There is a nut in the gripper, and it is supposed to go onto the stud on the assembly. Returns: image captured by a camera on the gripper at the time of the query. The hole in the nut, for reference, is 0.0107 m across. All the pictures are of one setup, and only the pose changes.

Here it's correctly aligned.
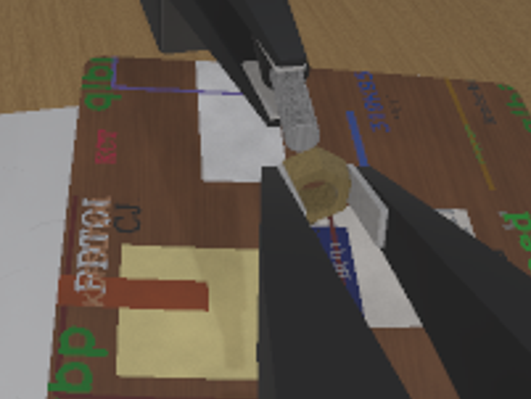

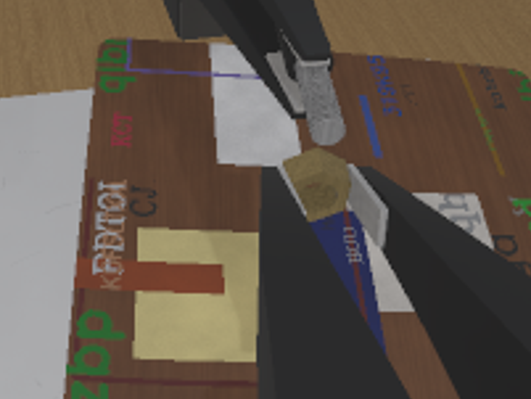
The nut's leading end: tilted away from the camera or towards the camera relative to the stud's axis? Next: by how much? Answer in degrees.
Towards, 2°
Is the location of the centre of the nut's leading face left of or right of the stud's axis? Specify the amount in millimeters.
Left, 6.7 mm
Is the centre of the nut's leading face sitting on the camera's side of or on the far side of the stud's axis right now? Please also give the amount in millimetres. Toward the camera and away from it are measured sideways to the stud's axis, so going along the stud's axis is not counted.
Camera's side, 3.7 mm
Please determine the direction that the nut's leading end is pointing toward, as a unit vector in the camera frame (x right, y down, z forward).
[0.03, -0.70, 0.72]

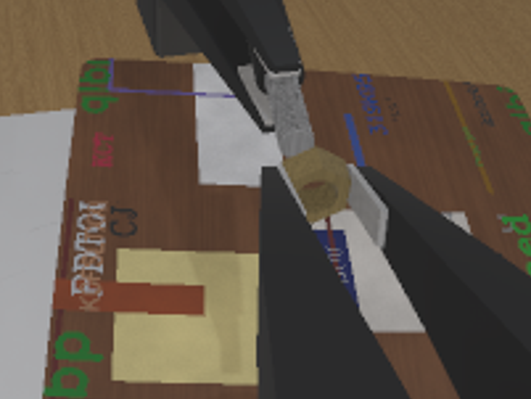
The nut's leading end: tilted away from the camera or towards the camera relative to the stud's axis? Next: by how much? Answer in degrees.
Away, 1°
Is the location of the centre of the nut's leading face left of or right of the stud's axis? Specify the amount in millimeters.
Right, 1.8 mm
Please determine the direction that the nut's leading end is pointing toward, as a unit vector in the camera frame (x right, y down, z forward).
[0.00, -0.63, 0.78]
